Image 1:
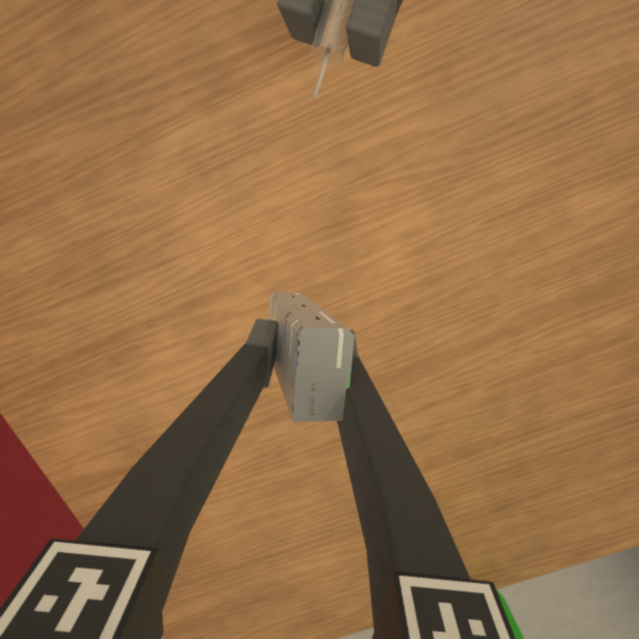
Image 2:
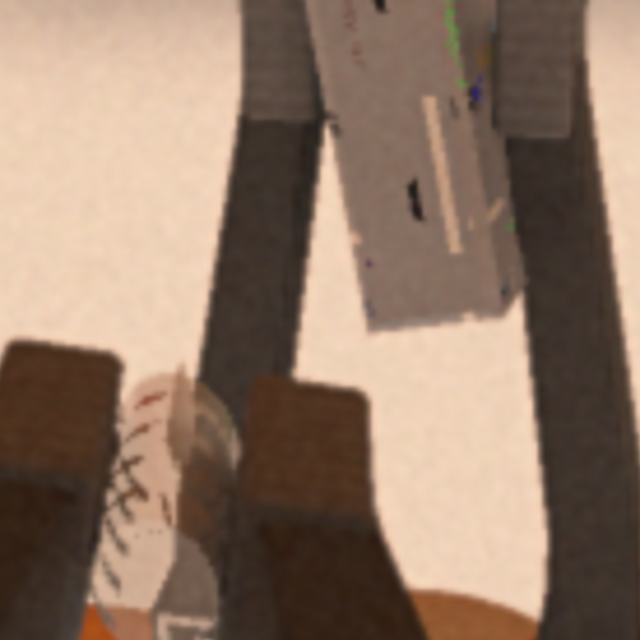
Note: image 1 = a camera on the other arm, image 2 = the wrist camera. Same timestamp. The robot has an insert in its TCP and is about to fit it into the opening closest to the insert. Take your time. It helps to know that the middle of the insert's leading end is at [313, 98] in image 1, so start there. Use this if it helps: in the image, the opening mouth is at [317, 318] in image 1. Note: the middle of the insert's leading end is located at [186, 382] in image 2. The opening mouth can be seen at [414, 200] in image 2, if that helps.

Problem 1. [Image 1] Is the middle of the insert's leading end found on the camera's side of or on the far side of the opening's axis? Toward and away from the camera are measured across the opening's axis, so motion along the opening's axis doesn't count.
camera's side

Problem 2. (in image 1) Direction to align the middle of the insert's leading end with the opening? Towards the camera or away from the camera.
away

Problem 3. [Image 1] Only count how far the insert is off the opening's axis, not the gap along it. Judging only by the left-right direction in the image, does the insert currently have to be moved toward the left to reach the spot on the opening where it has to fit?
No

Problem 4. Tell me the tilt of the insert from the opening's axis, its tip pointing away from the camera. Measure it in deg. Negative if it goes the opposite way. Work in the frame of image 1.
6

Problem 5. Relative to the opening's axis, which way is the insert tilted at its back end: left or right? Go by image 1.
right

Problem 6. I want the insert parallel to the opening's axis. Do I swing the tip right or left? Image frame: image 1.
right

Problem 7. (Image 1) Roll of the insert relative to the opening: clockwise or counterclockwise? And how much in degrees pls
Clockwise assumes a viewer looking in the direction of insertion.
Can't tell exactly from this view: somewhere between 11 deg clockwise and 18 deg counterclockwise. I'd look again from closer, or from another side.
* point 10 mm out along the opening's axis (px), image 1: [319, 288]
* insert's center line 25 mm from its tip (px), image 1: [342, 1]
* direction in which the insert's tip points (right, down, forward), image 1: [-0.33, 0.90, 0.28]
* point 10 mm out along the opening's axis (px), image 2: [396, 220]
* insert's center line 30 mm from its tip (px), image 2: [160, 553]
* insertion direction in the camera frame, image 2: [0.28, -0.29, 0.92]
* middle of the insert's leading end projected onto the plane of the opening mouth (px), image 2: [362, 211]
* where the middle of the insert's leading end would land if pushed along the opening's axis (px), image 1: [298, 318]
